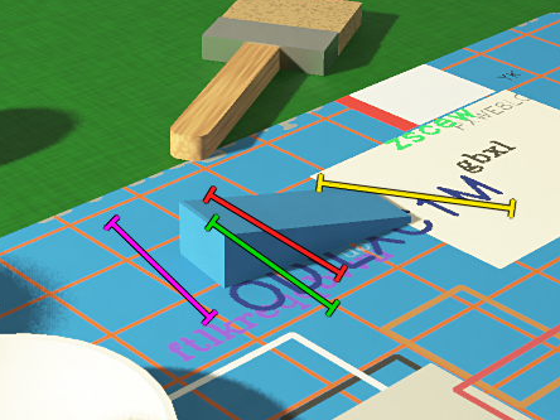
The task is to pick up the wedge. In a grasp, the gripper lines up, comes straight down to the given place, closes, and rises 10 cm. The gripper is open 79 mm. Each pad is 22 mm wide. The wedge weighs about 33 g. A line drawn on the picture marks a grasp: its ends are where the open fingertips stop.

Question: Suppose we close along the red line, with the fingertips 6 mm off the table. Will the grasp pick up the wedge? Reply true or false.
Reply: true
